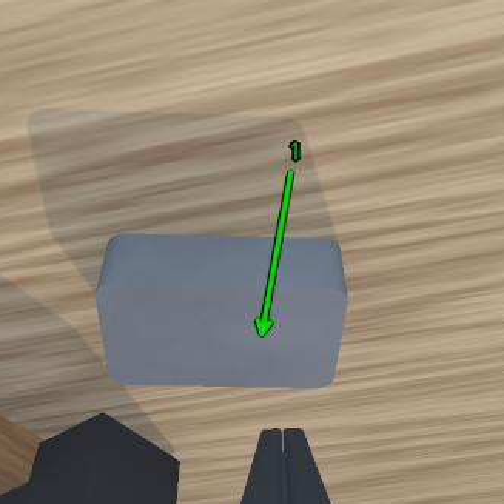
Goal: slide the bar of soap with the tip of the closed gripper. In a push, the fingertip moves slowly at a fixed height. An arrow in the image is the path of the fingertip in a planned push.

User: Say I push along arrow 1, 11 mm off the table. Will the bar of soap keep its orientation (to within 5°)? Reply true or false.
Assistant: false
